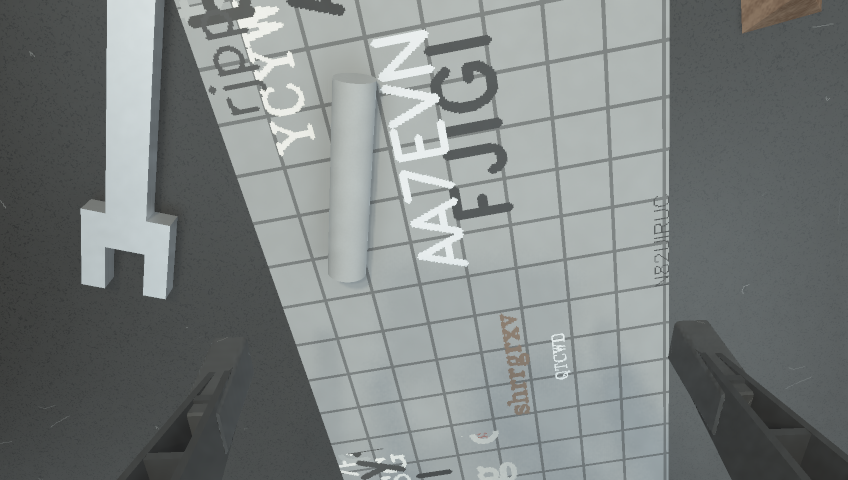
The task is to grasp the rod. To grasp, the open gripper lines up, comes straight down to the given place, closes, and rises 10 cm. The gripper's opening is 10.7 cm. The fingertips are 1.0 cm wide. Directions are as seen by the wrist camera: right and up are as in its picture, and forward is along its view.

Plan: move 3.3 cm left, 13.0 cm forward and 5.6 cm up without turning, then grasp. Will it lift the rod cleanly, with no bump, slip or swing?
Yes.
